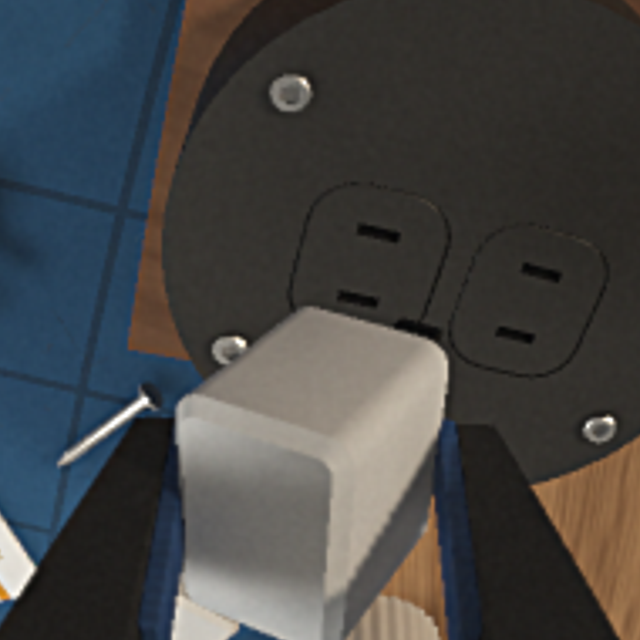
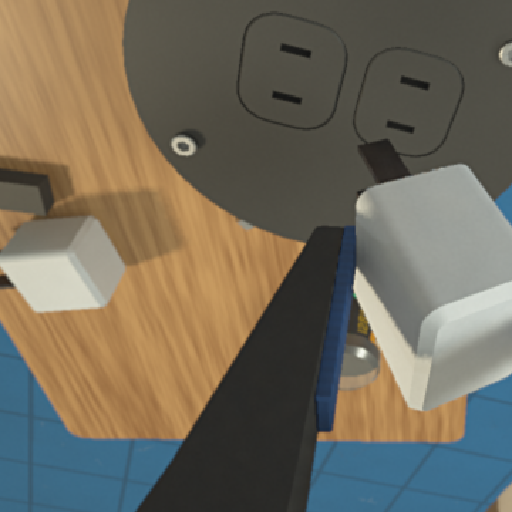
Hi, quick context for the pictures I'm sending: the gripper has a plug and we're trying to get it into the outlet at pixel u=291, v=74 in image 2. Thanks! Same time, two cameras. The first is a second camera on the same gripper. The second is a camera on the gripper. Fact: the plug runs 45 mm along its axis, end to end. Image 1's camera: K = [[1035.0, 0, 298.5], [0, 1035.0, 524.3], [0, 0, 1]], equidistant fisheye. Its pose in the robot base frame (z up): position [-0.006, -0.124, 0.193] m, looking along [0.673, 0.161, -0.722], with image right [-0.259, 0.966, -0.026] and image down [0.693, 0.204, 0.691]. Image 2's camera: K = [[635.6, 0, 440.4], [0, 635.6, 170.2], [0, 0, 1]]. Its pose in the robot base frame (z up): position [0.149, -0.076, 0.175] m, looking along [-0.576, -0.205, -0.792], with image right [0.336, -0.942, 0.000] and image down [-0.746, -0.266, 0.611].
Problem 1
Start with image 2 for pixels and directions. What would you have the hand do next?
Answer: Swing the plug's tail end 28 degrees left, pivoting on its tip. Roll it 12 degrees clockwise, as seen from its tail end. Shift the plug 21.1 mm left. Then push it straight in.
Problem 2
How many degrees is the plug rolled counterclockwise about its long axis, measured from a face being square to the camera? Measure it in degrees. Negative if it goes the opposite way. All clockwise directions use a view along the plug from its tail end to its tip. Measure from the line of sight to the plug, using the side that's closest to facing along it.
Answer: -23
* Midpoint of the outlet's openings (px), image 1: [528, 304]
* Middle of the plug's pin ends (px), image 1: [417, 366]
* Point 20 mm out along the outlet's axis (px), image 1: [547, 374]
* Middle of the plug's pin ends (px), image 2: [371, 167]
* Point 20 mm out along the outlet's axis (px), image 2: [272, 123]
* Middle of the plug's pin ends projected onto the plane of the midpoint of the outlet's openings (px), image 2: [380, 99]
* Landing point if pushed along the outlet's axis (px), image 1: [407, 274]
